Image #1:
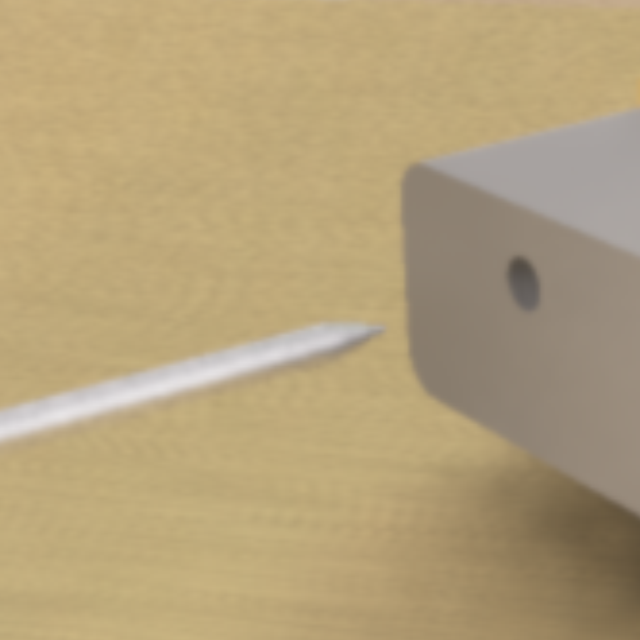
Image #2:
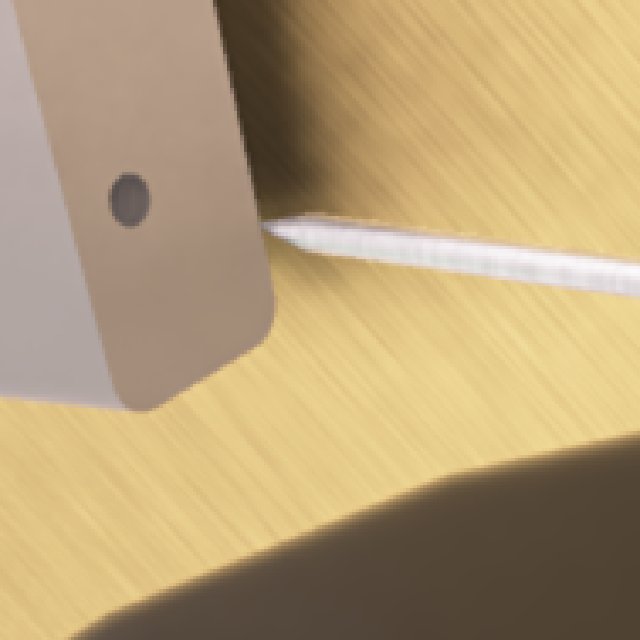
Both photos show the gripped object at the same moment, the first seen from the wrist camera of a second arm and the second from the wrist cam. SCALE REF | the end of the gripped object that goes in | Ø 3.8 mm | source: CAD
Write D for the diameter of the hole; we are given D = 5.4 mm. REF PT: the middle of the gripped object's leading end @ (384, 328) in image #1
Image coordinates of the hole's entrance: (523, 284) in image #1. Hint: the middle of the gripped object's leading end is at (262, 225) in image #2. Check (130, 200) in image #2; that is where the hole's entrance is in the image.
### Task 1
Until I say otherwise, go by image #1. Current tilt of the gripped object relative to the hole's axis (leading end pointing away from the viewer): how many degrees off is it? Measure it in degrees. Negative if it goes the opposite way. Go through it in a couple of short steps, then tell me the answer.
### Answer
Leading end at (384, 328)
30 mm back along its center line: (75, 412)
If it were straight, that would be at (87, 414)
The difference has a component of 13.2 px away from the viewer
At about 4.31 px/mm, that's 13.2 / 4.31 = 3.1 mm
Its back end leans asin(3.1 / 30) = 6° that way, so its leading end points toward the viewer
Final answer: -6
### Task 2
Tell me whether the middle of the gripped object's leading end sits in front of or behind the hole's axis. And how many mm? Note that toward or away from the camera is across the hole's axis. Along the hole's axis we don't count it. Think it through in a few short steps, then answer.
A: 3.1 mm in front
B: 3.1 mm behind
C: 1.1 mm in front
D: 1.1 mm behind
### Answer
Image #1: leading end at (384, 328), hole at (523, 284)
Image #2: leading end at (262, 225), hole at (130, 200)
Let g be the gap along the axis, d the offset away from image #1's camera, and s the offset downward in image #1
s ≈ 0.3 mm
In image #1 it looks 13.6 mm out along the axis: 0.84 g + 0.54 d = 13.6
In image #2 it looks 2.0 mm across the axis (down is positive): 0.72 d - 0.7 s = 2.0
Solving: g = 14.2 mm, d = 3.1 mm
Final answer: B
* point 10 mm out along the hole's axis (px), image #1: (436, 309)
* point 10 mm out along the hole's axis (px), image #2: (211, 202)
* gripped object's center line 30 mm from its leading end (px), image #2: (544, 264)
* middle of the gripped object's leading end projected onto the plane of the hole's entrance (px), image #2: (147, 220)
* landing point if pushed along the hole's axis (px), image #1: (508, 292)
